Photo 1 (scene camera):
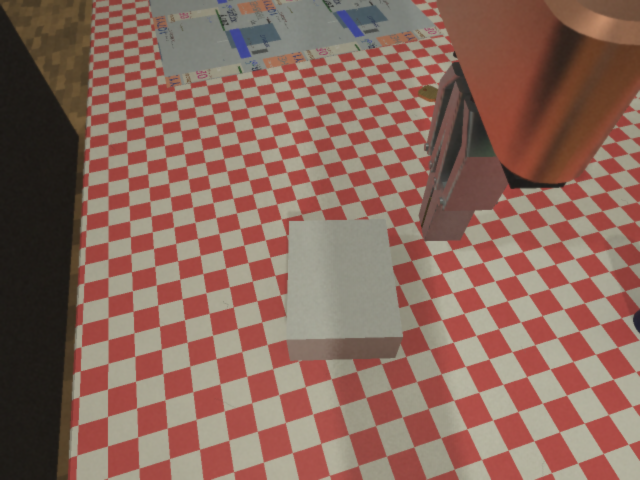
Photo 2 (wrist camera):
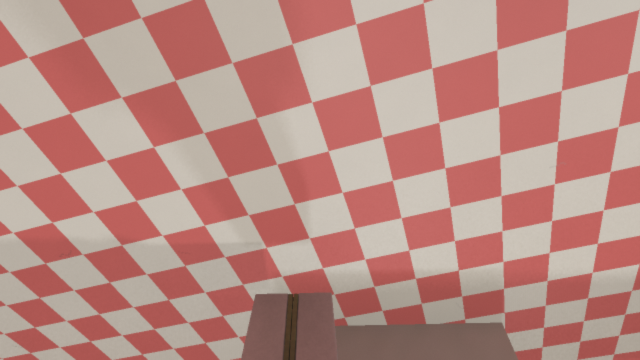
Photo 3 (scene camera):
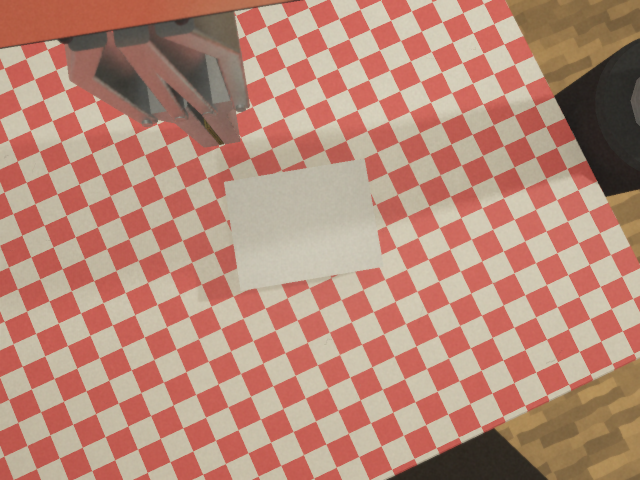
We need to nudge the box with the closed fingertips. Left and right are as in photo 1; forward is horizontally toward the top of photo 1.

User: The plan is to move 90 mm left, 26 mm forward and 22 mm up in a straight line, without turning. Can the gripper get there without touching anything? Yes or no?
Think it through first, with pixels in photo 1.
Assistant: Path of the gripper's tip: (439, 227) to (300, 174)
Height above the table: 21 mm to 43 mm
After 27 mm, a finger hits the box at (384, 222).
Answer: No
